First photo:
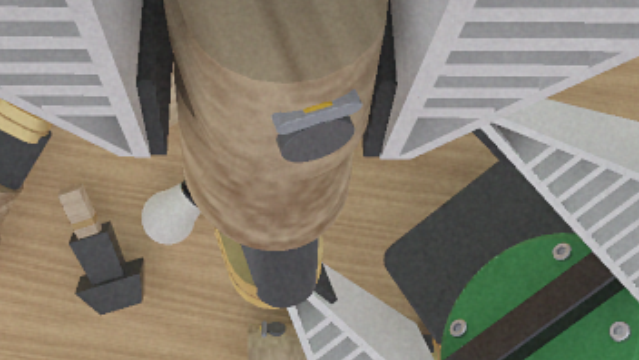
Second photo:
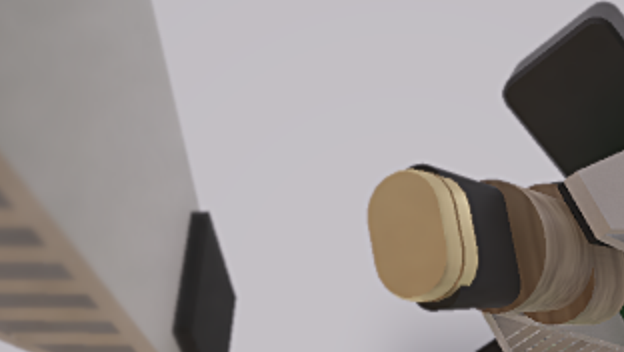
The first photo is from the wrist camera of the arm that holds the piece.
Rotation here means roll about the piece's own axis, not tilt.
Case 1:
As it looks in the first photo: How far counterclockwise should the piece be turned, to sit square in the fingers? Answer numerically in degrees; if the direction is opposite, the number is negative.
-19
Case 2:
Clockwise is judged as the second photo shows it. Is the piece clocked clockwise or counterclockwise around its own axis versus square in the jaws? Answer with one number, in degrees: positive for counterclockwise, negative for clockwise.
-19
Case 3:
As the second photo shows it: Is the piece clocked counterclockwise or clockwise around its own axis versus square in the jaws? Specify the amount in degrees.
19° clockwise
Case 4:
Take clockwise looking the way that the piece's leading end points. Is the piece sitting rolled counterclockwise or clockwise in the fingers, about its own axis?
Counterclockwise
